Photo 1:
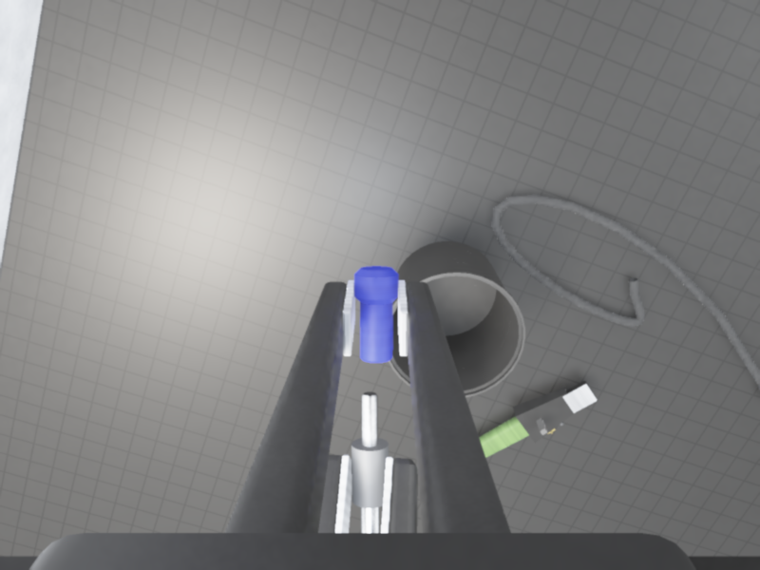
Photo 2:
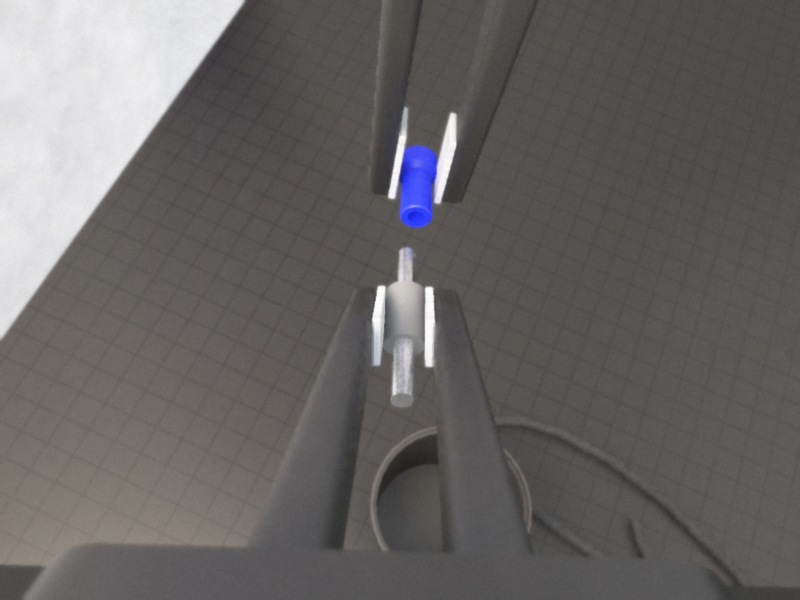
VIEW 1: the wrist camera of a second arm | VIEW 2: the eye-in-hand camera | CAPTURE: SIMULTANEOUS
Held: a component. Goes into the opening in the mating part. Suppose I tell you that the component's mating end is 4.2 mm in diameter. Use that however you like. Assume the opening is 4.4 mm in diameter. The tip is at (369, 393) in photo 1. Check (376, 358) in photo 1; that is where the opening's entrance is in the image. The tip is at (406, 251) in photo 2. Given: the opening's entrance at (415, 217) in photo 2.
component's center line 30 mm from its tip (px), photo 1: (370, 498)
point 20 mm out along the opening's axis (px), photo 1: (376, 431)
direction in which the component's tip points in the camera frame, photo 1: [0.00, -0.99, -0.16]
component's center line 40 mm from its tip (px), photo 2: (402, 380)
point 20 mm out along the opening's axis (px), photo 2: (414, 273)
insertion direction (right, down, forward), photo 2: [0.03, -0.79, 0.61]
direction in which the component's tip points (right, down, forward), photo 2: [0.03, -0.79, 0.61]
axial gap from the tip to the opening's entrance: 10.5 mm
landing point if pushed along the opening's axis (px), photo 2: (407, 223)
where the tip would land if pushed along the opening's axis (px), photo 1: (369, 356)
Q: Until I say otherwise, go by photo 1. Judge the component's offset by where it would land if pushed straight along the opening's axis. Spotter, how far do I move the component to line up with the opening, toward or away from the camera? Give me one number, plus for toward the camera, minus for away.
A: +2.7 mm
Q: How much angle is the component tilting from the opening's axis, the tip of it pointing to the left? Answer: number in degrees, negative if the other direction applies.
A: 0
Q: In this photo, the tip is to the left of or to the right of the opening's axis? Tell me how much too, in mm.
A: left, 1.8 mm
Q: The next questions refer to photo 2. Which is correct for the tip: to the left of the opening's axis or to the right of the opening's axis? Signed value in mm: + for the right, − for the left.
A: -2.1
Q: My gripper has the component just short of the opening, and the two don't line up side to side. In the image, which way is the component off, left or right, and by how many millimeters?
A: Left, 2.1 mm
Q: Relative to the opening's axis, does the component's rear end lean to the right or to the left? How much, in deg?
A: 0°
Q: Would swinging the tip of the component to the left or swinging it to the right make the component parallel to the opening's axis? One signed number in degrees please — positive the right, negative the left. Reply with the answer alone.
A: 0
